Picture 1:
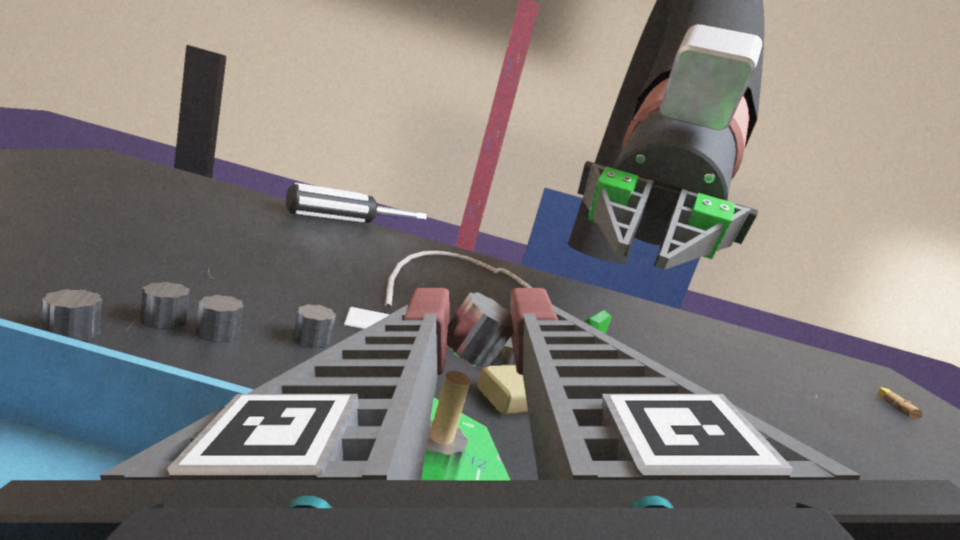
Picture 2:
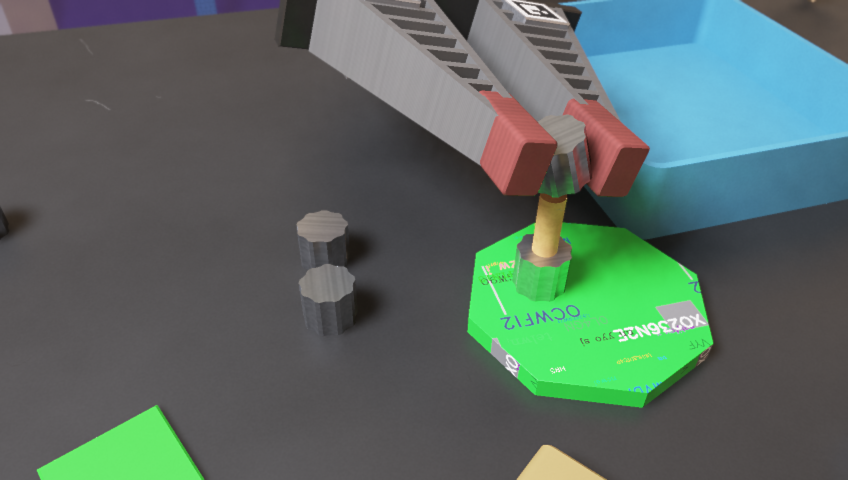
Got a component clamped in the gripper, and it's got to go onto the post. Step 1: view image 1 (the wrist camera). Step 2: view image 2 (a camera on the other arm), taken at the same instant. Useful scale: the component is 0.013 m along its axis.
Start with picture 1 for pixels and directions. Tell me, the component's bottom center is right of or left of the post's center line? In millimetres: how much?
0.0 mm
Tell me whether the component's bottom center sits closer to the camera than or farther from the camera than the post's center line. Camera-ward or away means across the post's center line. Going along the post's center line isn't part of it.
Farther
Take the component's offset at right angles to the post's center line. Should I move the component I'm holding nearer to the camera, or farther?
I should move it nearer.
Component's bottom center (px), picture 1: (466, 348)
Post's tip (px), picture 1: (458, 377)
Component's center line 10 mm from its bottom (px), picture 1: (487, 319)
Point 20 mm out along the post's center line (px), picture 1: (477, 309)
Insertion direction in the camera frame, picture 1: [-0.26, 0.93, 0.26]
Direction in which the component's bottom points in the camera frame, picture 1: [-0.55, 0.80, 0.23]
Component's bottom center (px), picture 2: (561, 176)
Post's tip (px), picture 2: (553, 195)
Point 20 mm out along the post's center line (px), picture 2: (564, 127)
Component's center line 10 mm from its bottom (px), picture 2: (555, 145)
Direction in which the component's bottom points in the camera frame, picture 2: [0.29, 0.66, 0.70]
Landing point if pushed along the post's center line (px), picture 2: (557, 200)
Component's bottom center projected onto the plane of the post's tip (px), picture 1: (459, 373)
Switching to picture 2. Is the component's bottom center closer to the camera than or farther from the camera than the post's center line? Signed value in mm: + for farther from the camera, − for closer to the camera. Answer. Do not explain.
-2.1
